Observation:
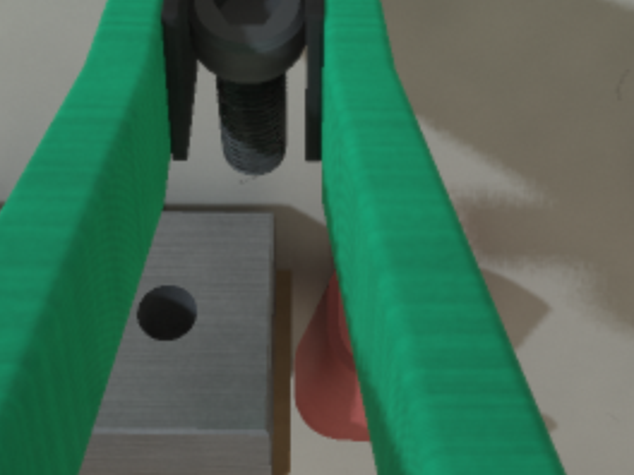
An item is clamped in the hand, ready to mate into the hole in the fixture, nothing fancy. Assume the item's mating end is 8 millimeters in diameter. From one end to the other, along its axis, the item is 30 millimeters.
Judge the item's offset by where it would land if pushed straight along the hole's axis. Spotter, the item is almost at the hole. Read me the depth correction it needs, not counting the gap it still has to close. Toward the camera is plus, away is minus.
+2 mm
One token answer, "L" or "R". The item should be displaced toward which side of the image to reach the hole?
L
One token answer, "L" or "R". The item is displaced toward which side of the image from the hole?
R
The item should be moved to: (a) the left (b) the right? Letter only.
a
